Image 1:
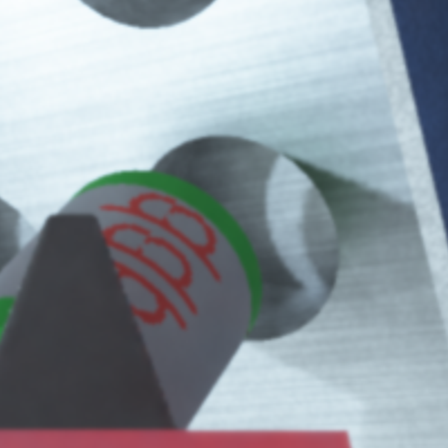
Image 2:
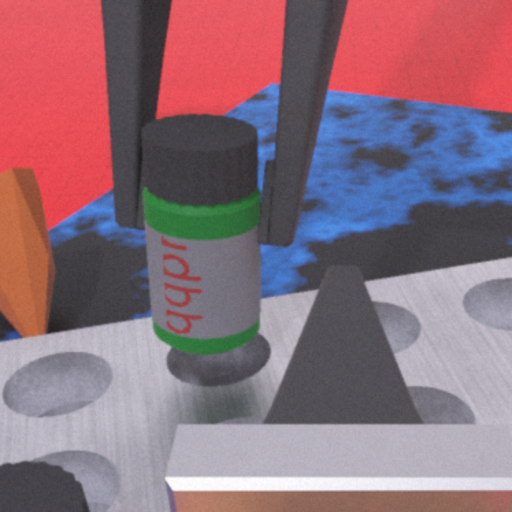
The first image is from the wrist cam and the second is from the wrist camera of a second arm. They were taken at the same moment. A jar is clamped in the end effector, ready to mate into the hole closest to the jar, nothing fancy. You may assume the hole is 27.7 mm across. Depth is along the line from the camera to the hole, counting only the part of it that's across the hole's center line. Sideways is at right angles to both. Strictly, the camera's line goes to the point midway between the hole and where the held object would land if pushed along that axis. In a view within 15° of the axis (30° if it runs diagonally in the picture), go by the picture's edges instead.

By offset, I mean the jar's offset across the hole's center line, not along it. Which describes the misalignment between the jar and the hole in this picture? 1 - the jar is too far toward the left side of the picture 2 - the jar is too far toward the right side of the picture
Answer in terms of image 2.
1

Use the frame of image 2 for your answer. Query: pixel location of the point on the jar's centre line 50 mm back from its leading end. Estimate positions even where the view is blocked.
[200, 135]

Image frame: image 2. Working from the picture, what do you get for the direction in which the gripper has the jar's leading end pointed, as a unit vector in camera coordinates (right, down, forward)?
[-0.06, 0.82, 0.57]

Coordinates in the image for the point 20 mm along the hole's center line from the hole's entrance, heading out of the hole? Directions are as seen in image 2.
[208, 289]

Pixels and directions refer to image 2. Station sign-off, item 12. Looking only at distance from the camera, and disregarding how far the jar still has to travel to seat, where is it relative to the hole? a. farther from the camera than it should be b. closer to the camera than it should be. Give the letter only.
b

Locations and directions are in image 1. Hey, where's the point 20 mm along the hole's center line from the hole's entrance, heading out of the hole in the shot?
[162, 308]

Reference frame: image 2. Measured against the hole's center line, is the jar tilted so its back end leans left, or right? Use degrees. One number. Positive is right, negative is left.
6

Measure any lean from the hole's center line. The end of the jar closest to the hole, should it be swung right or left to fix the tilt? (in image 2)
It should be swung right.

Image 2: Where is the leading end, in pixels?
[207, 331]

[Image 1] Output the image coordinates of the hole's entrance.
[233, 241]

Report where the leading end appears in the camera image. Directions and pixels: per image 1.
[162, 263]

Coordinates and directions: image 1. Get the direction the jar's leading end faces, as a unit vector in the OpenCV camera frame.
[0.43, -0.54, 0.73]

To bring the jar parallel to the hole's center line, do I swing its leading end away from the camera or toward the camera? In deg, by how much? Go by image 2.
Away, 2°

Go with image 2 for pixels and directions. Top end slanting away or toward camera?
away

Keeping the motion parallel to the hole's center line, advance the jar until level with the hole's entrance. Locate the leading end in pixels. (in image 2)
[212, 365]

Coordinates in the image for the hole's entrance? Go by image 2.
[218, 354]

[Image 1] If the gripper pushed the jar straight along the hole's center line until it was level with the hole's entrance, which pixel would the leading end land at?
[199, 229]

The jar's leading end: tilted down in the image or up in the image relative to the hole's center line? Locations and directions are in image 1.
Up

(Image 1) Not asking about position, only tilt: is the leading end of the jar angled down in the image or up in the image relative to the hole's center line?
Up
